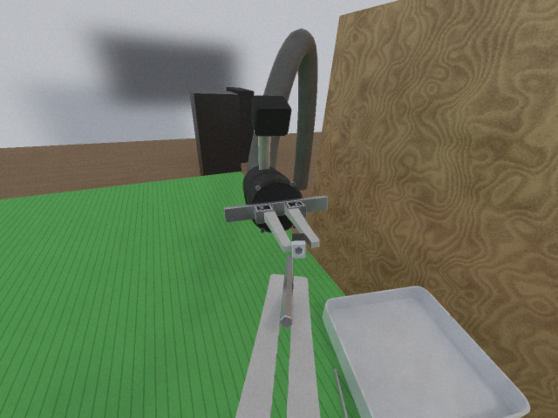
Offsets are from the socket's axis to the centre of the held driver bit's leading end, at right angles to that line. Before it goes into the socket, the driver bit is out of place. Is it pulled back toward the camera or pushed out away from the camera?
Pushed out

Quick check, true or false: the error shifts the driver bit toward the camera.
False

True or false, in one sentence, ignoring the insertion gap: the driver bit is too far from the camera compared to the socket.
True, it is too far from the camera.

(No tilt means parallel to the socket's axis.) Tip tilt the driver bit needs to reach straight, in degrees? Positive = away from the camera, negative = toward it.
-4°

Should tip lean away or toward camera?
toward

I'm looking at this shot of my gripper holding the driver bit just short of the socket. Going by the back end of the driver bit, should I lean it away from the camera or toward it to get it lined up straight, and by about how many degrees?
Away from the camera, 4°

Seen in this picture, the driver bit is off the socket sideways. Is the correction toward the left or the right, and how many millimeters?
Toward the right, 5.6 mm

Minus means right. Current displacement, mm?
5.6 mm
